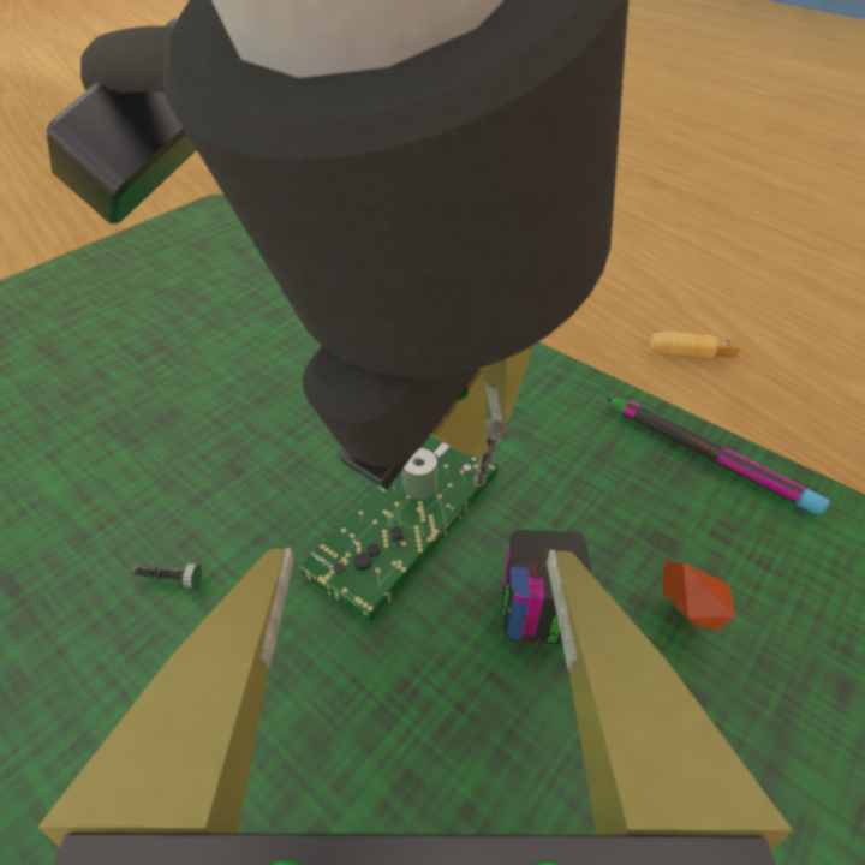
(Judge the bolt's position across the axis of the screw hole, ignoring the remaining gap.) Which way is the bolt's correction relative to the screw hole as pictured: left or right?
Left
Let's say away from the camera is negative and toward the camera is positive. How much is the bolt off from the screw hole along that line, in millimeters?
+19.2 mm
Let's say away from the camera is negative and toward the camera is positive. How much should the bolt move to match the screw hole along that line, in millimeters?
-19.2 mm
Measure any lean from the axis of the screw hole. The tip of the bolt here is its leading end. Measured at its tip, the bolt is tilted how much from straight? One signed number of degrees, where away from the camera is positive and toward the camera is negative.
-17°
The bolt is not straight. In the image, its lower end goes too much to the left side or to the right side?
left
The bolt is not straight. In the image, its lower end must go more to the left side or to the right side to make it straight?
right
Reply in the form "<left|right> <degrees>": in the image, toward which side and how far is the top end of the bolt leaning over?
right 12
